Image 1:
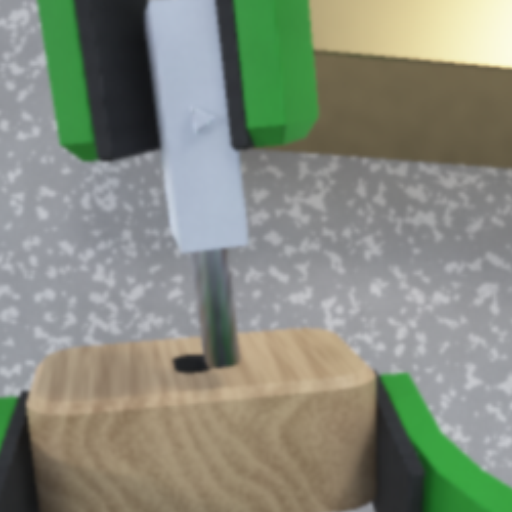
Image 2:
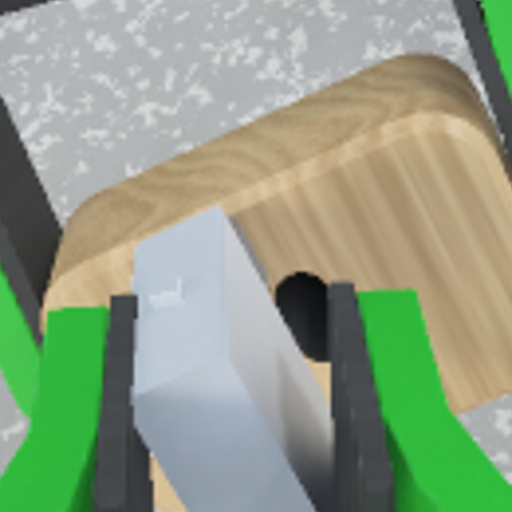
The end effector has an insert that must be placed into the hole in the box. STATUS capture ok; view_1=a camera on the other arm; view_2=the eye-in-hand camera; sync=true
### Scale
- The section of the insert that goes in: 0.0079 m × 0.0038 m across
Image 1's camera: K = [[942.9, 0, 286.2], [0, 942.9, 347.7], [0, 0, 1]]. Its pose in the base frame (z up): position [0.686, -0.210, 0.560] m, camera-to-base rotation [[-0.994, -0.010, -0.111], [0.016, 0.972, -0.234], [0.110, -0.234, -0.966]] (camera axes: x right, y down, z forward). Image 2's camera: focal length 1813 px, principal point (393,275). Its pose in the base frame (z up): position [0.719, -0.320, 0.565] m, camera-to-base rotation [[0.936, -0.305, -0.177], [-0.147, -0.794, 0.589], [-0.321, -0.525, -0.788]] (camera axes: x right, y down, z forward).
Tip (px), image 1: (221,358)
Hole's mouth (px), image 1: (192,363)
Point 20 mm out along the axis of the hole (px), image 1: (180,197)
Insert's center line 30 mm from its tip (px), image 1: (188,80)
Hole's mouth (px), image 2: (313,318)
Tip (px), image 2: (231,255)
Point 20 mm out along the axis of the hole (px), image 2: (316,443)
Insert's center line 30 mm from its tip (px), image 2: (242,442)
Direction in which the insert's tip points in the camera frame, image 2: [-0.10, -0.40, 0.91]
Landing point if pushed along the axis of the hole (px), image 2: (232,241)
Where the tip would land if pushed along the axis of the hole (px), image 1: (223,382)

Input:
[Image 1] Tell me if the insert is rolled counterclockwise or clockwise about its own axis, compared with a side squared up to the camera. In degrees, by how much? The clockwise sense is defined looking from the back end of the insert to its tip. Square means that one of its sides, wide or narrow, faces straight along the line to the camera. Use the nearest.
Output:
Counterclockwise, 4 deg

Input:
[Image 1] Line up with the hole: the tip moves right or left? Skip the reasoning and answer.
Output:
Left

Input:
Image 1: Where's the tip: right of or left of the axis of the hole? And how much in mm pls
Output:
Right, 3.4 mm

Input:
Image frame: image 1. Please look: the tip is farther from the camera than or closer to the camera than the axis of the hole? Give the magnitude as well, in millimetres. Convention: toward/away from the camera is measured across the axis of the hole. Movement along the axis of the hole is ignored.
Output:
Closer, 8.7 mm

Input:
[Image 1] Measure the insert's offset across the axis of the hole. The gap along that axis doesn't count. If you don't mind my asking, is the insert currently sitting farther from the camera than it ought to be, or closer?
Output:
closer

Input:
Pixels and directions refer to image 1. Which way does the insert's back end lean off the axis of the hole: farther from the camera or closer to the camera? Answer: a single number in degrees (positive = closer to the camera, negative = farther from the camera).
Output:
0

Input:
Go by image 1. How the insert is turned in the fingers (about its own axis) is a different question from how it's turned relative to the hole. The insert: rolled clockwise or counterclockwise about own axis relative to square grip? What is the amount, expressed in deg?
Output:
Counterclockwise, 24 deg

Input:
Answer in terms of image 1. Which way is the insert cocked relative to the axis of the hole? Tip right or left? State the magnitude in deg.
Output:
Right, 3 deg

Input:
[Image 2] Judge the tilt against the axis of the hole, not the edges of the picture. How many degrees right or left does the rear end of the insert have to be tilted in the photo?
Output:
3° left.

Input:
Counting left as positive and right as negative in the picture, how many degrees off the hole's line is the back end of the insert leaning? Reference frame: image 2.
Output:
-3°
